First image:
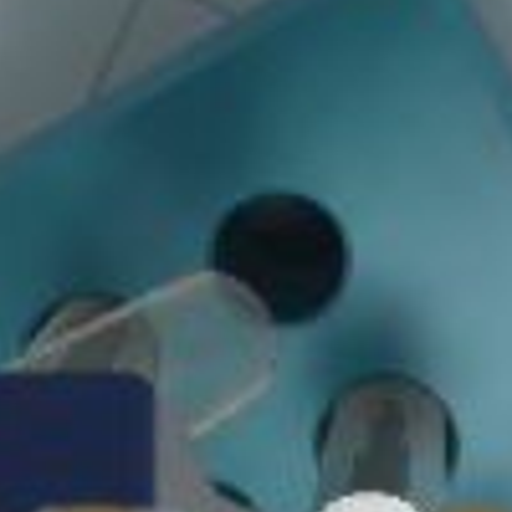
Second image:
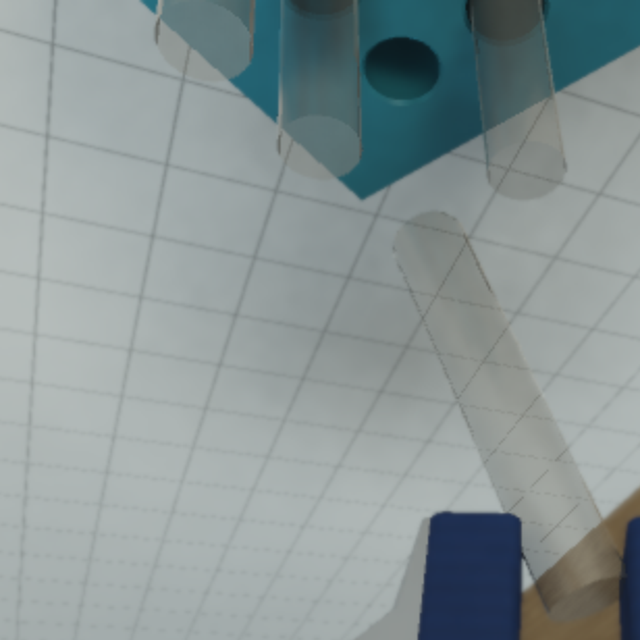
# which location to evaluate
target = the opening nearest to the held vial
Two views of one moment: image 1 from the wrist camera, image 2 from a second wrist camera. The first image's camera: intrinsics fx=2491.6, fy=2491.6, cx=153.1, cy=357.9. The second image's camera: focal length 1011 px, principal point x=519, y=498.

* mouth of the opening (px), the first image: x=278, y=258
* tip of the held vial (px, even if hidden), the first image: x=216, y=338
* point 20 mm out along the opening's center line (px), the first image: x=256, y=314
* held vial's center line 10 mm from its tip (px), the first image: x=156, y=373
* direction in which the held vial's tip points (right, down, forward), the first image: [0.39, -0.22, 0.89]
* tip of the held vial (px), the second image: x=426, y=236
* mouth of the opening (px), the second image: x=402, y=72
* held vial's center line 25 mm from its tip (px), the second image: x=496, y=392
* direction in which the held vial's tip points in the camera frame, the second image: [-0.36, -0.82, 0.44]
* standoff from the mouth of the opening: 29.3 mm
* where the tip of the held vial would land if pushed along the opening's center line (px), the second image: x=415, y=73
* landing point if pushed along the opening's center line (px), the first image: x=255, y=253

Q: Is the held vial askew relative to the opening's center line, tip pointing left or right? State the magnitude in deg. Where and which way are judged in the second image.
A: left, 16°

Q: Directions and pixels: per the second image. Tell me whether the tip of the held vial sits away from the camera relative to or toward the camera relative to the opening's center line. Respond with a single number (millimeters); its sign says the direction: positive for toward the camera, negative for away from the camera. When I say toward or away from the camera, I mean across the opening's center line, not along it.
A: -0.3

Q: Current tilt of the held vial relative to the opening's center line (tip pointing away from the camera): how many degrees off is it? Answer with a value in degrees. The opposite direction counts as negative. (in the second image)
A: 1

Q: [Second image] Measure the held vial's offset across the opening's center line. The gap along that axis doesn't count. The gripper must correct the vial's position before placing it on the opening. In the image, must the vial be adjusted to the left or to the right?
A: To the left

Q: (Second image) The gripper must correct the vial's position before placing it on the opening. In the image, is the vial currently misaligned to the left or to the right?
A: To the right
